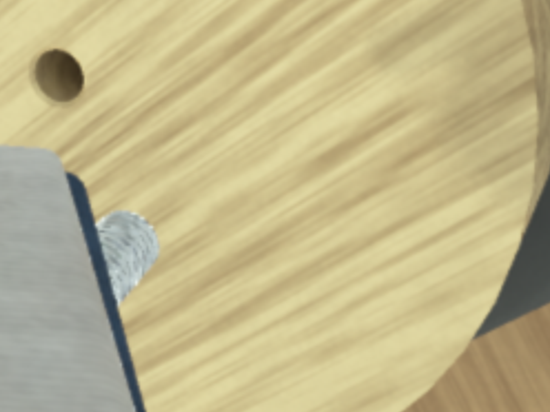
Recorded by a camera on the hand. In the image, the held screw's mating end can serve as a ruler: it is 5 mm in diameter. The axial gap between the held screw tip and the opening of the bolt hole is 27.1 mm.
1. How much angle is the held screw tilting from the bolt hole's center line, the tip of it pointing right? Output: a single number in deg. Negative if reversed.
-1

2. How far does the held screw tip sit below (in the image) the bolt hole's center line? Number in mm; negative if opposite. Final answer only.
+1

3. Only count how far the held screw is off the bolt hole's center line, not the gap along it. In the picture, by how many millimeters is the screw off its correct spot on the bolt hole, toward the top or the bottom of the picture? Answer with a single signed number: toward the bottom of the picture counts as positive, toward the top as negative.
+1 mm

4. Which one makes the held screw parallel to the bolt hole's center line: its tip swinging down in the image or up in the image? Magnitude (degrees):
Down, 4°
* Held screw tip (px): (129, 238)
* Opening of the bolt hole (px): (57, 77)
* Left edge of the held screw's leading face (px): (100, 231)
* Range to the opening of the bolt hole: 12.8 cm
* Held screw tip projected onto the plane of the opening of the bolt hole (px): (250, 127)
